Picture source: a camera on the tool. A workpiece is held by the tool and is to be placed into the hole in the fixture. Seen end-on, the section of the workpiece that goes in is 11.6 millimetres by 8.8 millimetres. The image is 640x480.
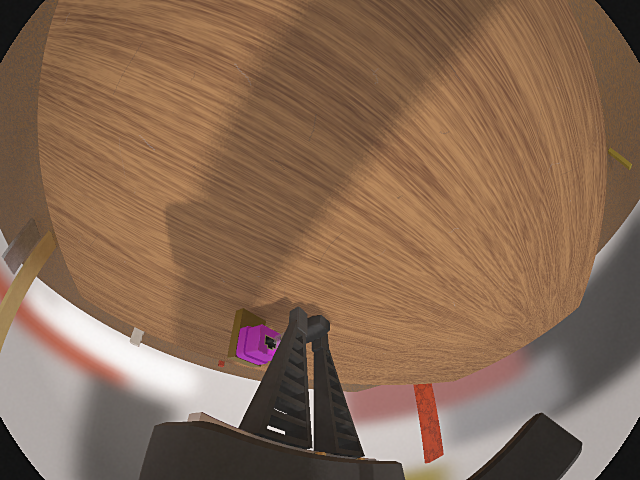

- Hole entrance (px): (270, 342)
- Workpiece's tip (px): (279, 343)
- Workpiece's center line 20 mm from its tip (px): (298, 335)
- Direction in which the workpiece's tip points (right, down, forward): [-0.78, 0.54, 0.32]
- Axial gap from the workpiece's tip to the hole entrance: 11 mm
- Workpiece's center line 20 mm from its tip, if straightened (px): (299, 338)
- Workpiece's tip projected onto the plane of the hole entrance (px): (269, 345)
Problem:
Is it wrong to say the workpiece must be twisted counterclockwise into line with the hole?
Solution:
No
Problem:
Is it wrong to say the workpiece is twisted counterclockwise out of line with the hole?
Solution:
Yes
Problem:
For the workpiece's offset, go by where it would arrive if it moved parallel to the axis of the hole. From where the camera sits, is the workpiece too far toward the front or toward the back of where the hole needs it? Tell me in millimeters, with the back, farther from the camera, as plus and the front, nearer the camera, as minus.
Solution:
-3 mm
